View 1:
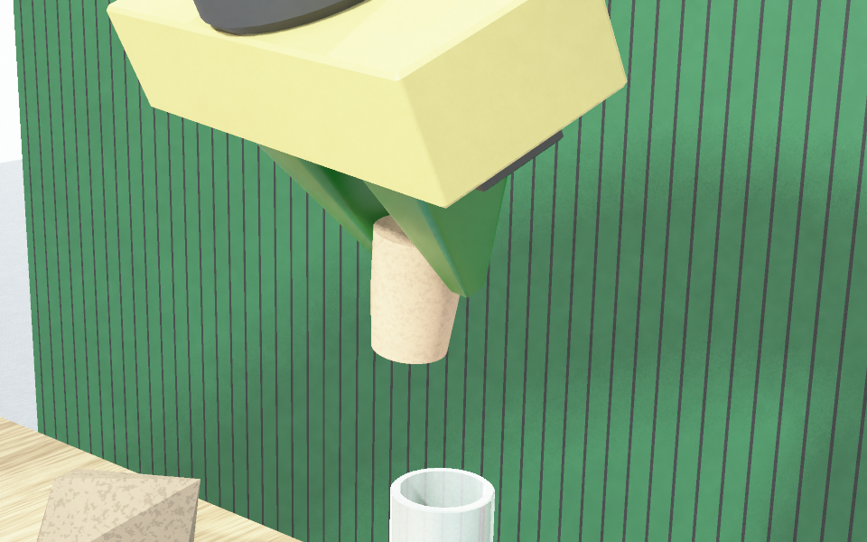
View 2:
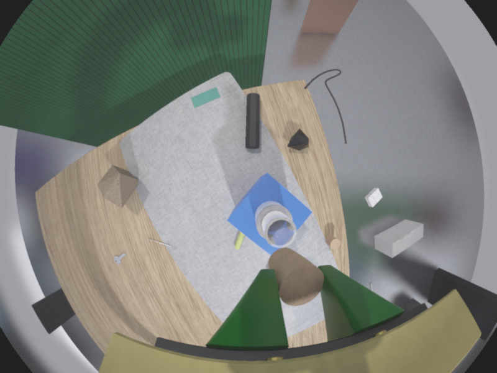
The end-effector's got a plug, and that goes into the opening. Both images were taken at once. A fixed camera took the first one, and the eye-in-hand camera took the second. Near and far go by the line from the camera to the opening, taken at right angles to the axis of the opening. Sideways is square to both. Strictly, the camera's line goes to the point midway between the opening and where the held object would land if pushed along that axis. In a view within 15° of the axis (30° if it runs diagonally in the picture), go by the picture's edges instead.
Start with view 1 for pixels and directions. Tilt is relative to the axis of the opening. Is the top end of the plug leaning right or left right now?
Right
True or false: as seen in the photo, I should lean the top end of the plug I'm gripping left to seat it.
True
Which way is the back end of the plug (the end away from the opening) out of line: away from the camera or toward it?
Toward it
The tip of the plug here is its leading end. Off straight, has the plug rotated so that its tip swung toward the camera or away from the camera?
Away from the camera
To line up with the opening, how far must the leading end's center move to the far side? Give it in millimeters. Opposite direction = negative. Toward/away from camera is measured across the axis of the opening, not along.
+0.7
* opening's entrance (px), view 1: (442, 488)
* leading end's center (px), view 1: (409, 346)
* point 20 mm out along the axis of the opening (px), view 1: (444, 414)
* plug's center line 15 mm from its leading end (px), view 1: (415, 290)
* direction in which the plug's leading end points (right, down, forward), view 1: [-0.10, 0.92, 0.38]
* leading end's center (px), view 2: (283, 261)
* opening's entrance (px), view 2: (280, 232)
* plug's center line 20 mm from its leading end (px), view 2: (294, 276)
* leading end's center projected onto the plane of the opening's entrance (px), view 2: (274, 241)
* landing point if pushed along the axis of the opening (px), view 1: (406, 489)
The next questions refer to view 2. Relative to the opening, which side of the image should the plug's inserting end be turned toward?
Right
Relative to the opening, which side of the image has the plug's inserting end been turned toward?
Left
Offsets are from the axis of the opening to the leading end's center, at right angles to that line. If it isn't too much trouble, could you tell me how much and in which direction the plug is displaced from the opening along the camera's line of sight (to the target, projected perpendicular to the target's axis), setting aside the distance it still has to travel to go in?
4.5 mm away from the camera
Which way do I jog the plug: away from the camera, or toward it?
toward
